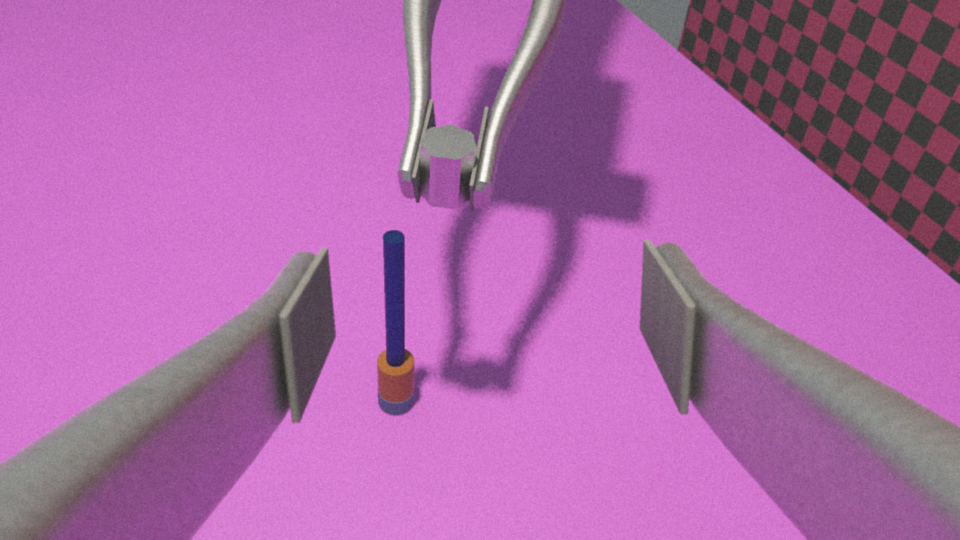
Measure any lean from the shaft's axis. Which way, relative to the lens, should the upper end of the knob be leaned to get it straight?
Away from the lens
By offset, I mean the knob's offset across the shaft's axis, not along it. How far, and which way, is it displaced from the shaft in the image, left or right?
16.3 mm right
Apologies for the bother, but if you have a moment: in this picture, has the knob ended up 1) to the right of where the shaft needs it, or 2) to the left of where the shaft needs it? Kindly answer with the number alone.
1
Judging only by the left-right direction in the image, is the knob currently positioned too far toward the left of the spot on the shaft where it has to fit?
No
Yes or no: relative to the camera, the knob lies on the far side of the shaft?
No
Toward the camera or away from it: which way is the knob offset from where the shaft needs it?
Toward
